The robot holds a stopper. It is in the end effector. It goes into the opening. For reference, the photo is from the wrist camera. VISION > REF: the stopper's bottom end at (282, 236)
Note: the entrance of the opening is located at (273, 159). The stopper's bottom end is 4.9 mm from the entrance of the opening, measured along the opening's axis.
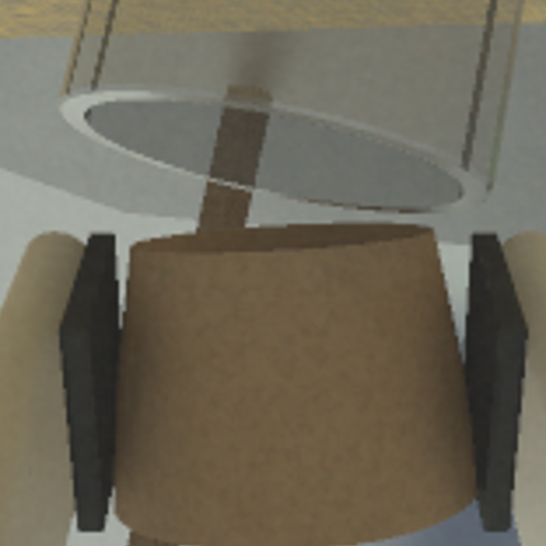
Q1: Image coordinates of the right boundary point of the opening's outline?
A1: (461, 198)
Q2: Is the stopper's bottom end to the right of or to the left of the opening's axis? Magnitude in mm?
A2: 2.2 mm right
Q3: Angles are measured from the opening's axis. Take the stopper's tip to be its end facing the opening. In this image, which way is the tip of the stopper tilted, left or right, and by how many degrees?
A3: Left, 15 degrees
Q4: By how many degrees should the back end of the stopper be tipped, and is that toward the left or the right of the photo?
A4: 15°, toward the left.
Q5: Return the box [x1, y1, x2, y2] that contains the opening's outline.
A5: [83, 99, 464, 208]
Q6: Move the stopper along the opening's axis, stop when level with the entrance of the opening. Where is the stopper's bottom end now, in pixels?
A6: (292, 186)
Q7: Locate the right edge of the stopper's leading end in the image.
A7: (432, 228)
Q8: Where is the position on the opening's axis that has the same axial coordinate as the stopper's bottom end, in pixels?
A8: (261, 214)
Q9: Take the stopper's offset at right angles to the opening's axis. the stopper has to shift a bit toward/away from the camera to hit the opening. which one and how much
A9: toward, 11.3 mm
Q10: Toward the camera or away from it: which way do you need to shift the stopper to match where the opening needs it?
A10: Toward
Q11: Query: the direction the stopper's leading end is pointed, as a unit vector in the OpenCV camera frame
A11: [-0.05, -1.00, -0.01]
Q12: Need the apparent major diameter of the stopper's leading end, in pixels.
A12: 303
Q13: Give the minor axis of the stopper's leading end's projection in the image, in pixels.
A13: 25
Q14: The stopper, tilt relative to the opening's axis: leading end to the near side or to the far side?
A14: near side
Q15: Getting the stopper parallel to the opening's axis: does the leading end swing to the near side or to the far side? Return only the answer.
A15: far side
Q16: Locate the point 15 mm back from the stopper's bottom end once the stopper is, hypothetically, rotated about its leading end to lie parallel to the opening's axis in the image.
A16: (250, 393)
